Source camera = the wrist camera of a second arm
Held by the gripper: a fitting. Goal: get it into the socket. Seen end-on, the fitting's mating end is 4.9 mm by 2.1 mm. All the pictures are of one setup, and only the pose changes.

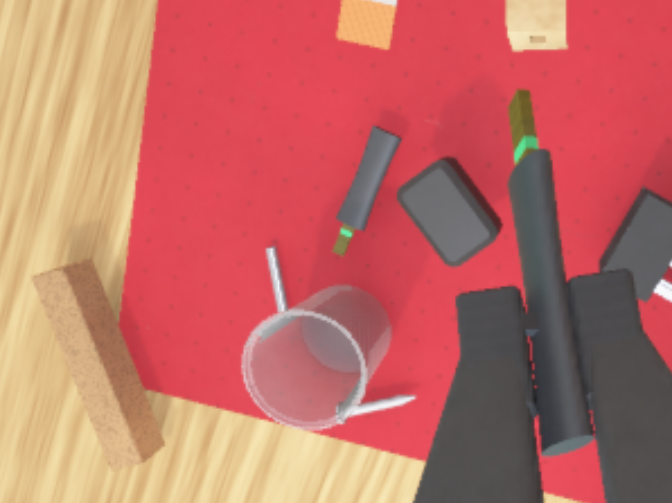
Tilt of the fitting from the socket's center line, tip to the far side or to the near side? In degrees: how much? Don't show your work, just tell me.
far side, 26°

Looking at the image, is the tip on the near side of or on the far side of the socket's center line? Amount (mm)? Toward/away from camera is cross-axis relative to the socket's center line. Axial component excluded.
far side, 0.8 mm

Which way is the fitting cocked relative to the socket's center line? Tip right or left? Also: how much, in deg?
left, 6°

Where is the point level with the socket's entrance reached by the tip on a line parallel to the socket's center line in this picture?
(517, 42)

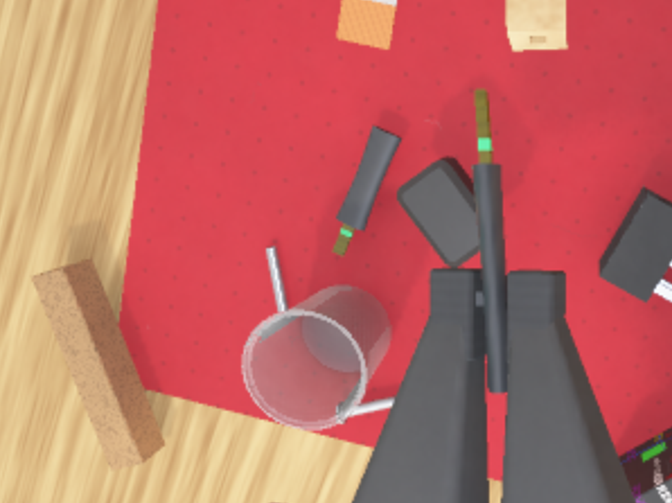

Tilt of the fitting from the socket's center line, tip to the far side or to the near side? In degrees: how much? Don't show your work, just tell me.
near side, 1°

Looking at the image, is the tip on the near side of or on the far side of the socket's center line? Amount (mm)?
far side, 20.8 mm

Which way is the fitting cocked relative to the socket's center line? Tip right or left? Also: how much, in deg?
left, 3°

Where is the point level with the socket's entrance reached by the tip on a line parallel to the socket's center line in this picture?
(480, 69)

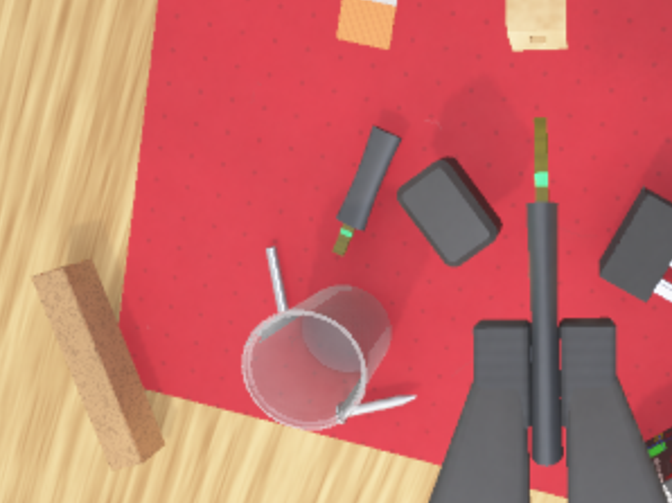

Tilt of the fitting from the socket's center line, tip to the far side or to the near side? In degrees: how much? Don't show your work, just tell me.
0°

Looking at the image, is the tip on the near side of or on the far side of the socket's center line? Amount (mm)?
far side, 3.4 mm

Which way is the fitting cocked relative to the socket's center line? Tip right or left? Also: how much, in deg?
0°

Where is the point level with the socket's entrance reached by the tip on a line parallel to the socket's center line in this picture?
(539, 46)

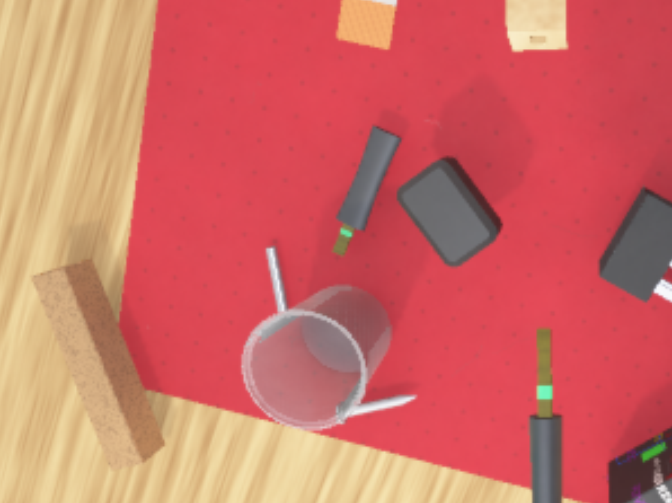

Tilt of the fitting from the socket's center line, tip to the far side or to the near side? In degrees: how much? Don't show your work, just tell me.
far side, 10°

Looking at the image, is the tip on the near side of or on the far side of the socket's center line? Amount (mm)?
near side, 0.1 mm

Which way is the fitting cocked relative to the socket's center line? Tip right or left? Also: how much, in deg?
0°

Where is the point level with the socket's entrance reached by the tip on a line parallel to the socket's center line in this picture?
(538, 40)

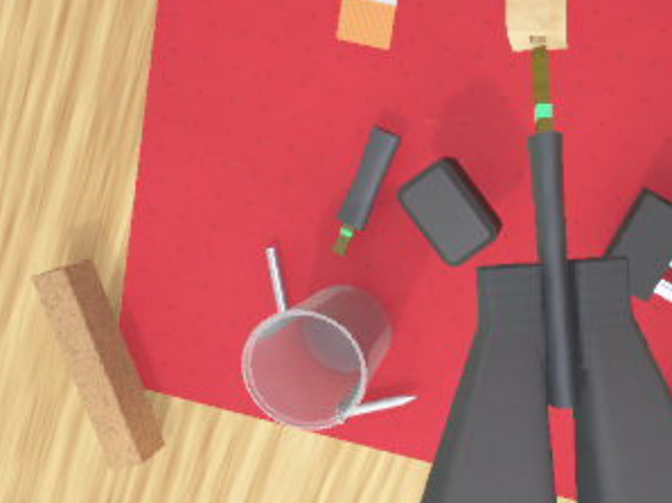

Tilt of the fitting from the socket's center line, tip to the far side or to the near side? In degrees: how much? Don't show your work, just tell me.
far side, 1°

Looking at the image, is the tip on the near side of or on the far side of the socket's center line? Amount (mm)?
near side, 1.3 mm

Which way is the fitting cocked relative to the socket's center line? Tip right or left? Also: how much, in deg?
left, 3°

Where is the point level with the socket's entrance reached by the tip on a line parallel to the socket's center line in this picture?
(538, 38)

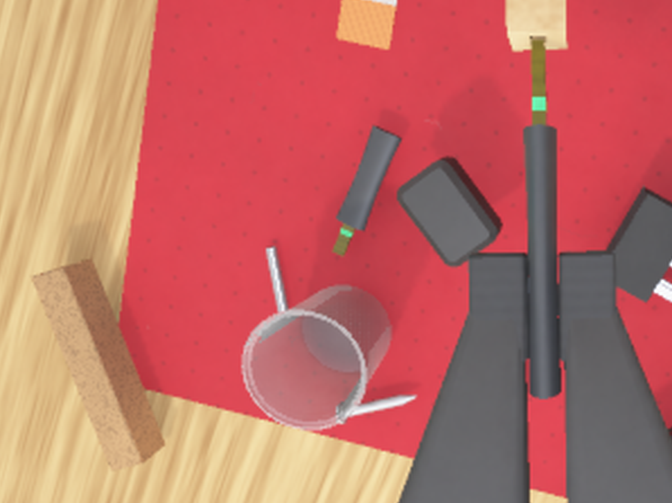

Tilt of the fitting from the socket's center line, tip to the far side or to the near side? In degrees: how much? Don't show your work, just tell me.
0°

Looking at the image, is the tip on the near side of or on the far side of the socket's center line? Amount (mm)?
0.0 mm

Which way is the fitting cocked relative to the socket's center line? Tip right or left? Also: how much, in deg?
0°

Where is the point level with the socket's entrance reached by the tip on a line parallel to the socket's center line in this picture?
(538, 40)

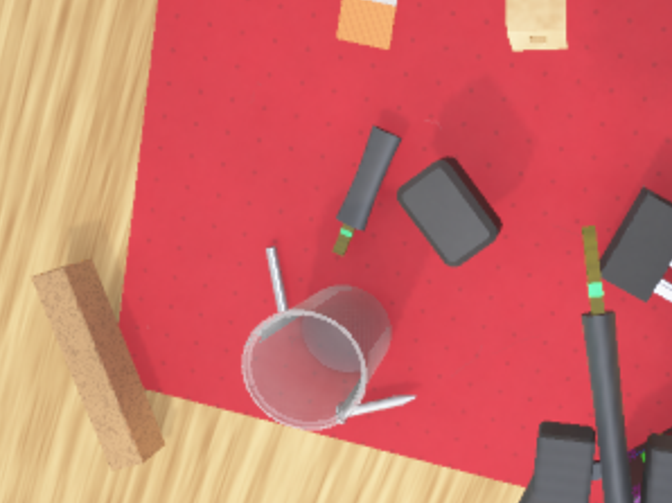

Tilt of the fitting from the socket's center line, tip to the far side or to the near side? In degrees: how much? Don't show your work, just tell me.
far side, 3°

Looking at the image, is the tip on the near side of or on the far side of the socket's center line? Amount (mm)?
near side, 0.7 mm

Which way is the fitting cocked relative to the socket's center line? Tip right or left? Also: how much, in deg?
left, 5°

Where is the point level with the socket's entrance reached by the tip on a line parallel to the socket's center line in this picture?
(585, 38)
